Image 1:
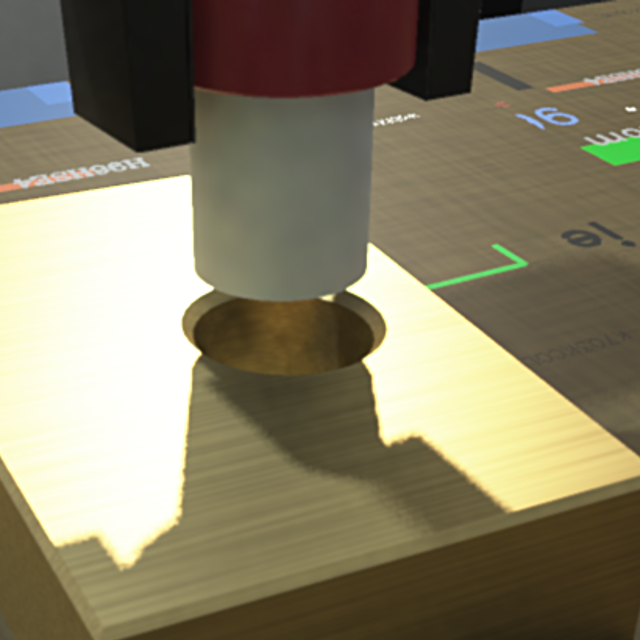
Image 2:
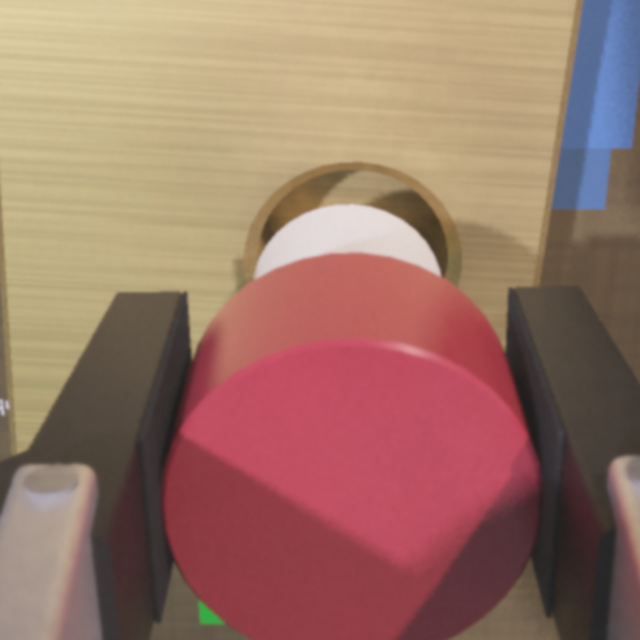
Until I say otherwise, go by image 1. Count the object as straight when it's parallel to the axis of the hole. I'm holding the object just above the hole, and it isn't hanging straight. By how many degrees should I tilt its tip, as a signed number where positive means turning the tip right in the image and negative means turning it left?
-2°

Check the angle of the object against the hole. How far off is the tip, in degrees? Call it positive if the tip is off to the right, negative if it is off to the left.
+2°

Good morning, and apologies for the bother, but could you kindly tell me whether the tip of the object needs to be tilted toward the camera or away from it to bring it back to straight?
Away

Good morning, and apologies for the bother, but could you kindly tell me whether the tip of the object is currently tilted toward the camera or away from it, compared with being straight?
Toward

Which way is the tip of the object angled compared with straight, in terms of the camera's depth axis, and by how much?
Toward the camera, 2°

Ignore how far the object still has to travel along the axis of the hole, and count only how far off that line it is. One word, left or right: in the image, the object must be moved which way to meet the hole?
right

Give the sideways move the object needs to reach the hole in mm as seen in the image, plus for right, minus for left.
+0.9 mm

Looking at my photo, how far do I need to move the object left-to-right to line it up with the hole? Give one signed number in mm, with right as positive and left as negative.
+0.9 mm
